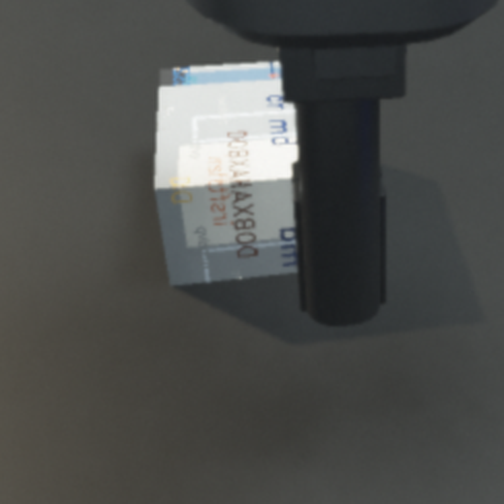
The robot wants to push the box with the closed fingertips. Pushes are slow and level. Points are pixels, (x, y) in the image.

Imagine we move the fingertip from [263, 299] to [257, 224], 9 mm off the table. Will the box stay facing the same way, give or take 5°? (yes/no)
yes
